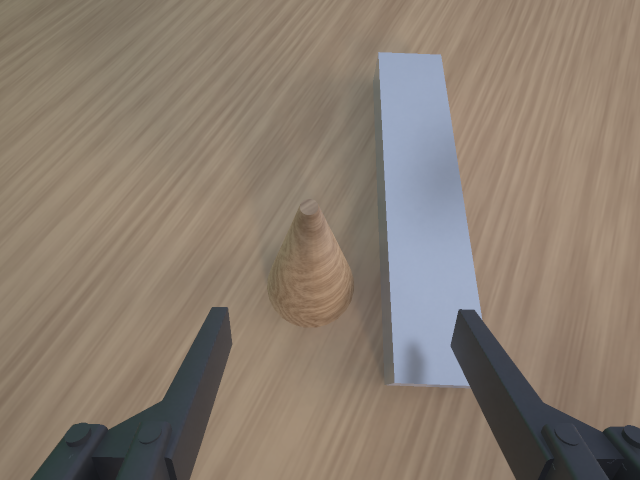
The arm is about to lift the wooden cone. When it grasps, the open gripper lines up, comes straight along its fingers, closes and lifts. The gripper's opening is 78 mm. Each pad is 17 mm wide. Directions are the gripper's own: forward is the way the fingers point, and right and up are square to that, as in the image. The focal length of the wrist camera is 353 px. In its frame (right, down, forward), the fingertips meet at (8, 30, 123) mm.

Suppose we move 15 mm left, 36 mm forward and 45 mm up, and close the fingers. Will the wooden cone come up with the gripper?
Yes.

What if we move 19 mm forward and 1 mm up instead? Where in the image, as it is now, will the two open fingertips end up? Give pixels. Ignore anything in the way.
(240, 293) and (437, 295)

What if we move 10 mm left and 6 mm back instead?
(197, 338) and (432, 340)
